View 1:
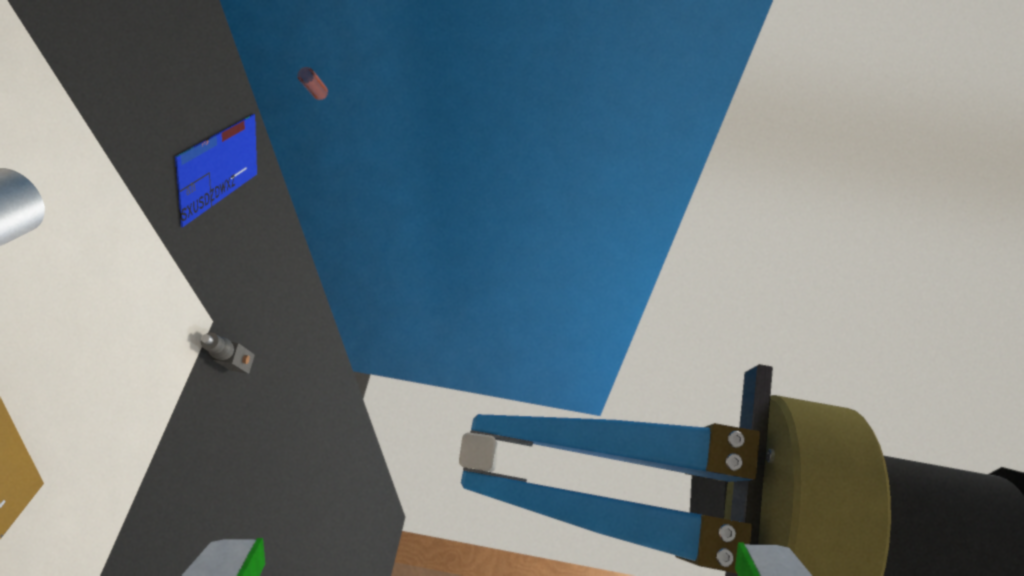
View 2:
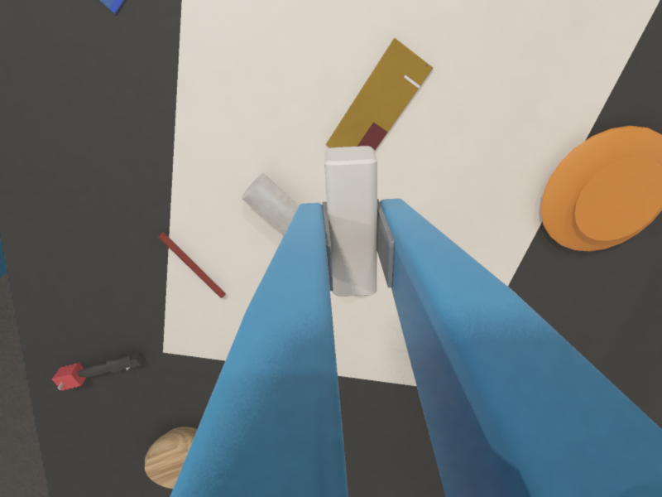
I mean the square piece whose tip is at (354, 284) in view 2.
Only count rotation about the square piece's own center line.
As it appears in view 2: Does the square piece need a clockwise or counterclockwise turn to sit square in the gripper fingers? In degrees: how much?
3.0° counterclockwise
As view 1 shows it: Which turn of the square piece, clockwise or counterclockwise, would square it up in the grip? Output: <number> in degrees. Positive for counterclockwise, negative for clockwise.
-3.0
